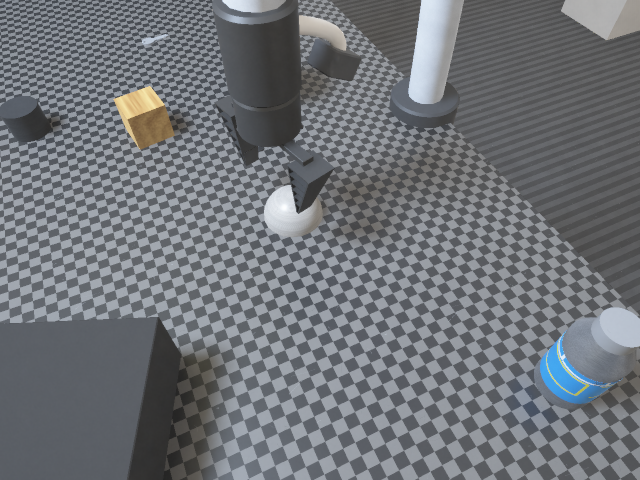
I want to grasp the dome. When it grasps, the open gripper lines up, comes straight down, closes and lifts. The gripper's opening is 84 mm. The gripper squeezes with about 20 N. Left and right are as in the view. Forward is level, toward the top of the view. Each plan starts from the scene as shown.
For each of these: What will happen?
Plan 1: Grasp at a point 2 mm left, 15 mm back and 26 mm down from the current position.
It slips out of the fingers as they lift.
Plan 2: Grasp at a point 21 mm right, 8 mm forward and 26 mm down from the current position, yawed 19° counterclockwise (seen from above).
It slips out of the fingers as they lift.
